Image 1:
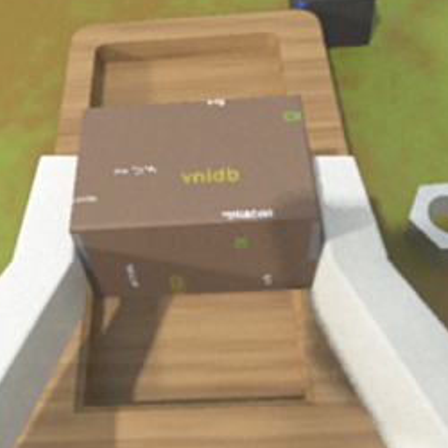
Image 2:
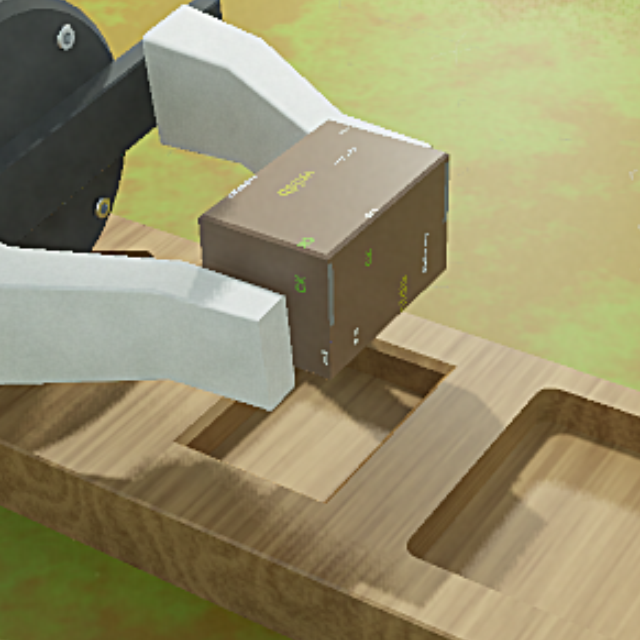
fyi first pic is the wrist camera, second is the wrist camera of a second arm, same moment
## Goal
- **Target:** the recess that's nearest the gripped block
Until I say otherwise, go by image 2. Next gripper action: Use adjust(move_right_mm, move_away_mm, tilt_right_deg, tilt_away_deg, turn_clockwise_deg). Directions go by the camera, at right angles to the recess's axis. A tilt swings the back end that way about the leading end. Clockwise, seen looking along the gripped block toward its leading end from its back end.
adjust(-2.9, 7.2, 0, 0, 0)
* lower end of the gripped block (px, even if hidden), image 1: (201, 233)
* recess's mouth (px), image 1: (191, 324)
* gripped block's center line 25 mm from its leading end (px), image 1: (191, 160)
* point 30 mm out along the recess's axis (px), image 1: (179, 260)
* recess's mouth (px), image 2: (318, 402)
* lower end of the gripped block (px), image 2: (330, 304)
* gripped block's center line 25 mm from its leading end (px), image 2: (327, 187)
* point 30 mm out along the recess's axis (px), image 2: (314, 280)
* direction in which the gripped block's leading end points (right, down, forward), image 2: [0.02, 0.75, 0.67]
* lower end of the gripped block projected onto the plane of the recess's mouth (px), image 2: (333, 423)
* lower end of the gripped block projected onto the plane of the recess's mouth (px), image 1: (209, 297)
